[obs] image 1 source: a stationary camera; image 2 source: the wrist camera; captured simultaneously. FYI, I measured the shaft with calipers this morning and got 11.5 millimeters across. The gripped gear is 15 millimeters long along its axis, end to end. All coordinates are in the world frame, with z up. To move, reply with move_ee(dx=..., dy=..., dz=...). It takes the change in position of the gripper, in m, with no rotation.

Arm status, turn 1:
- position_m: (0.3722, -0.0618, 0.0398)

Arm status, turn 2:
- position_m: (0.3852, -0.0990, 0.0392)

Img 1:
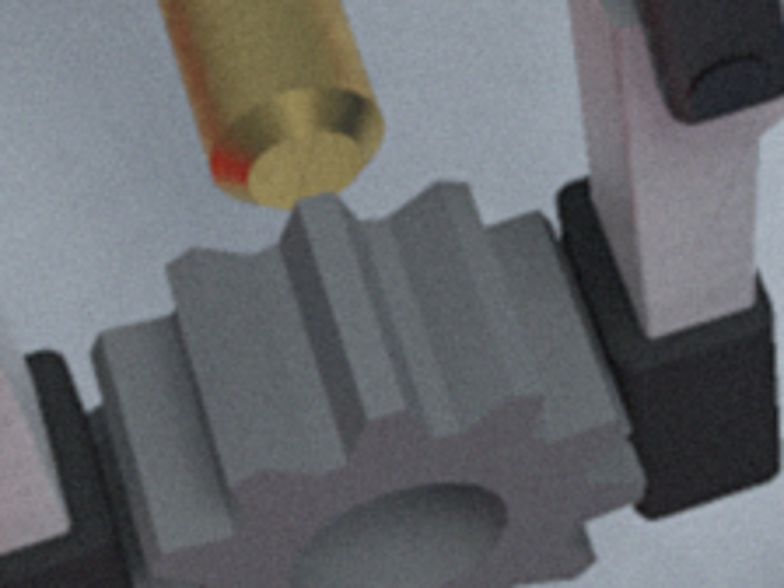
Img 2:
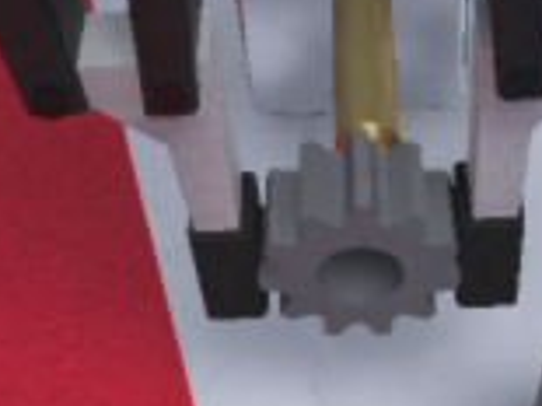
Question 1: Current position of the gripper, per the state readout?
(0.3852, -0.0990, 0.0392)
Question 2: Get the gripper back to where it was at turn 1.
move_ee(dx=-0.0130, dy=0.0372, dz=0.0006)
